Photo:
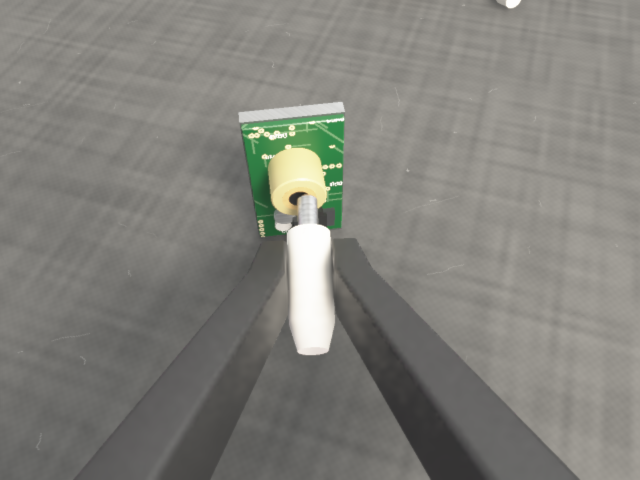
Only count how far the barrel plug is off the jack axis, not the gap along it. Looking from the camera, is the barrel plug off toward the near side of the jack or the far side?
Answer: Near side
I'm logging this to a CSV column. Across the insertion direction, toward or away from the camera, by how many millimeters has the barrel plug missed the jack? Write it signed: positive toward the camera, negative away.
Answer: 1
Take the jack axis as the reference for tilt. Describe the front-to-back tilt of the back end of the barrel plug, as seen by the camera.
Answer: Leaning away from the camera
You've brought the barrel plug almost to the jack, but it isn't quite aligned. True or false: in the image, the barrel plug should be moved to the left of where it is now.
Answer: True
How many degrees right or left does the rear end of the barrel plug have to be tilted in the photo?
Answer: 6° right.
